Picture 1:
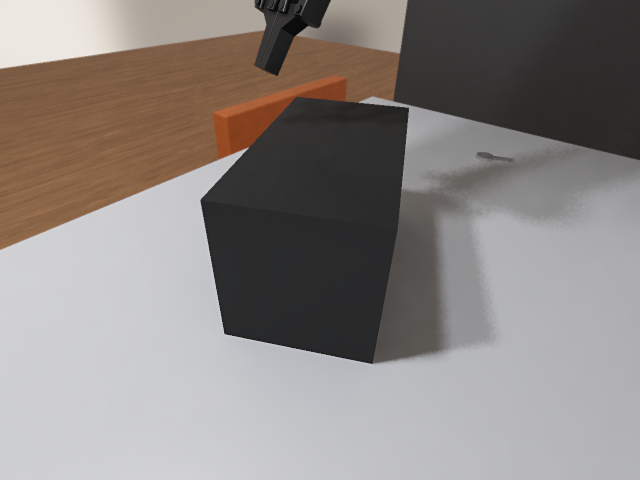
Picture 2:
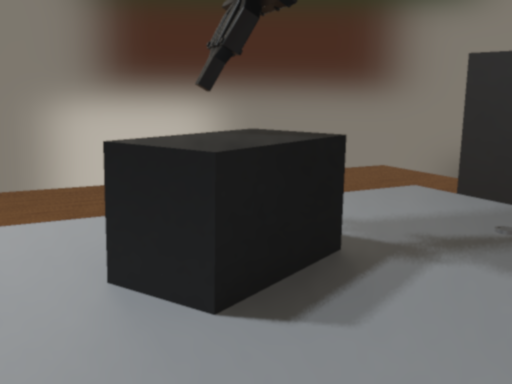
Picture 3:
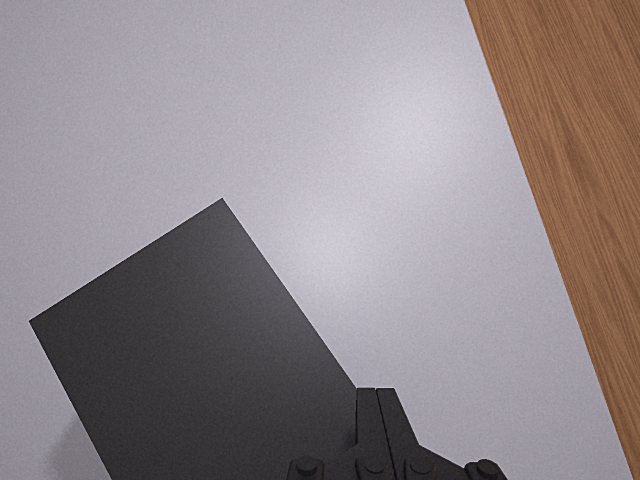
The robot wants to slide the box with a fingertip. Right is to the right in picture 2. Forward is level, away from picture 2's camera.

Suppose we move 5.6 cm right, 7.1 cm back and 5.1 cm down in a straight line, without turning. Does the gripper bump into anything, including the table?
Yes
